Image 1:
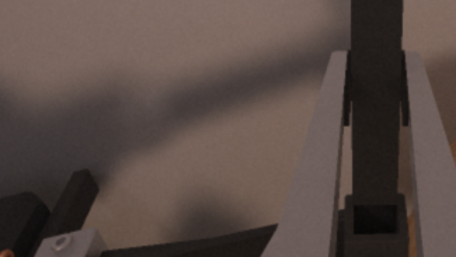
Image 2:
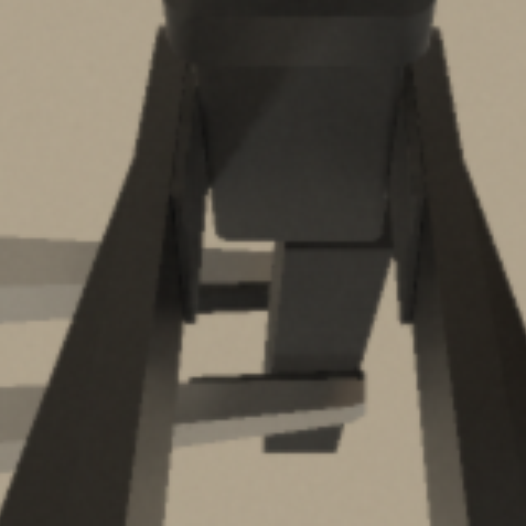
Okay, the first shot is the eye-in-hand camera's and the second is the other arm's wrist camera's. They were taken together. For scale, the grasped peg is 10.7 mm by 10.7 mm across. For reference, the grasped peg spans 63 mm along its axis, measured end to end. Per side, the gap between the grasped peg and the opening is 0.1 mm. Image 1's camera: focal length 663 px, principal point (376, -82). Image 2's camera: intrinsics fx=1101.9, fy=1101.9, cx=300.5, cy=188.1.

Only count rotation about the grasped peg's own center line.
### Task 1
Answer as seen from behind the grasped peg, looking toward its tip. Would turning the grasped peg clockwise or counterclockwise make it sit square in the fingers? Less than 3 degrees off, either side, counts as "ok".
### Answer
ok
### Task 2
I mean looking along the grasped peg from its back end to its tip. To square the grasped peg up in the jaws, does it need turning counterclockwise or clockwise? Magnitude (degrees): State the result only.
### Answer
0 degrees
